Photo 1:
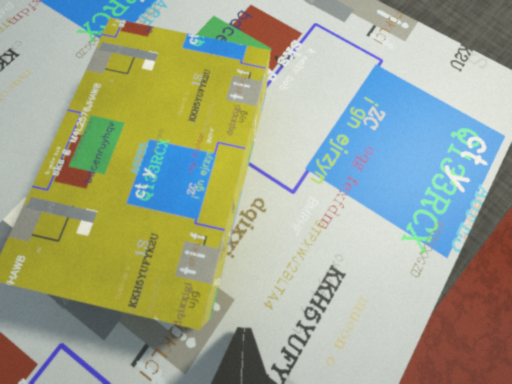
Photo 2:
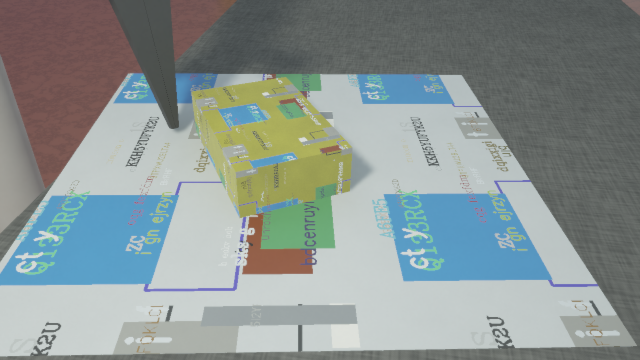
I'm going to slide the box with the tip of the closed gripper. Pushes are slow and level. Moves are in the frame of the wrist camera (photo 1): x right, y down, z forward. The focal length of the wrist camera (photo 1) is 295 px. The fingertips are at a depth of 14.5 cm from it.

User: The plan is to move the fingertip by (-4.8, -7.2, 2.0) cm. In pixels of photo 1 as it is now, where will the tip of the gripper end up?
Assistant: (160, 189)

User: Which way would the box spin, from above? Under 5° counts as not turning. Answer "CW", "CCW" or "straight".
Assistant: CW

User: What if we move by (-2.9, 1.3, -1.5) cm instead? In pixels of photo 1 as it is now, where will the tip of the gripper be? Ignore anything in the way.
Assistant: (177, 380)

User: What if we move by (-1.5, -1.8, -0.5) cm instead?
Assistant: (211, 302)

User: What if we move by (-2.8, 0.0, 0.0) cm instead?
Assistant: (186, 335)

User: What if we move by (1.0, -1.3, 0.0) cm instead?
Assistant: (264, 308)
